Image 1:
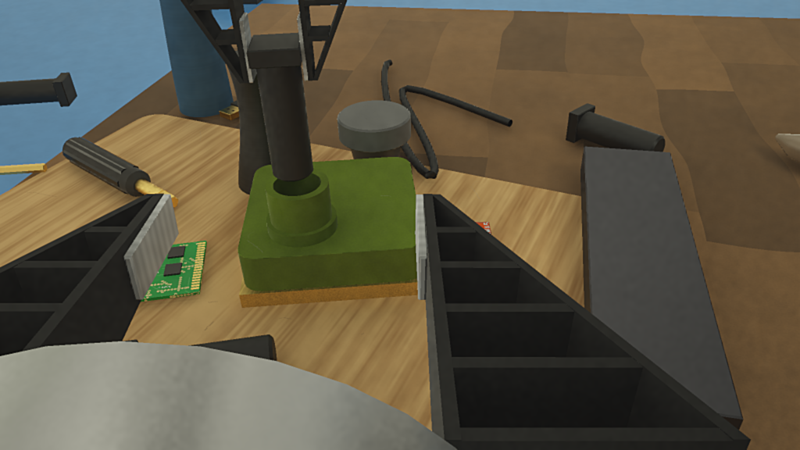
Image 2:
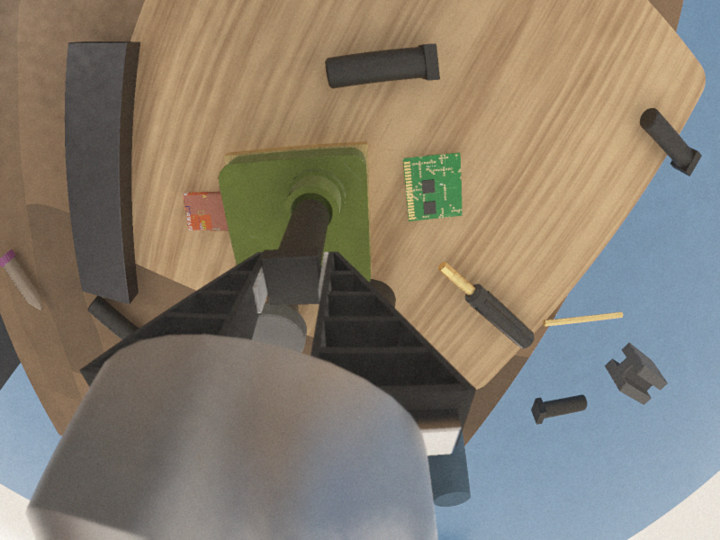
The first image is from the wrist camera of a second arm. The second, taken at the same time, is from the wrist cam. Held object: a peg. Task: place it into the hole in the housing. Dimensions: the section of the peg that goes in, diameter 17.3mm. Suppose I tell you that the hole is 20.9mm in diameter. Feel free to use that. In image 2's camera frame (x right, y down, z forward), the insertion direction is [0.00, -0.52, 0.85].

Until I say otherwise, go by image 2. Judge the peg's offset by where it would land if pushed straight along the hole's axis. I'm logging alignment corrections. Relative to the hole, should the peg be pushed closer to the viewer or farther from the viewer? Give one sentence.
It should be pushed farther from the viewer.
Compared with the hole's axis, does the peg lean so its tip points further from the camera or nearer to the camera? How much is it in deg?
0°
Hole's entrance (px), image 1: (297, 183)
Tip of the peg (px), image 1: (293, 172)
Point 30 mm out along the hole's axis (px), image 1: (288, 120)
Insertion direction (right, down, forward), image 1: [0.03, 0.83, 0.56]
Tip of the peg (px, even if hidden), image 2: (311, 215)
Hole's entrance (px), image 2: (311, 212)
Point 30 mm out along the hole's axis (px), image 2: (303, 241)
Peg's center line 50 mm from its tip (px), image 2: (295, 271)
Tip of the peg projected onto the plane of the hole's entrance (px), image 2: (312, 210)
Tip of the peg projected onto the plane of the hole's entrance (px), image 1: (295, 185)
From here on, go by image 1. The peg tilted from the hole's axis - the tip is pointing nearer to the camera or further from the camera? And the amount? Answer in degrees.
0°
